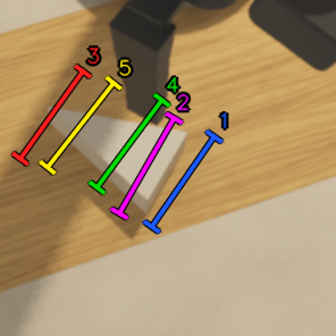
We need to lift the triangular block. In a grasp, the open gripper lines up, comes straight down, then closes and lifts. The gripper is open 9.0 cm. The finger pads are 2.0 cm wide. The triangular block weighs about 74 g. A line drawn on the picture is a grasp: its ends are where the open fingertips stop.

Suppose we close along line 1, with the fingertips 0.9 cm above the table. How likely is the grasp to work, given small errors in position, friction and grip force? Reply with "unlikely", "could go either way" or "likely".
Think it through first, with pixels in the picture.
Open fingertips: (151, 226) and (214, 136)
Way in: clear.
Between the pads: nothing. They close 0.1 cm to the side of it.
Answer: unlikely
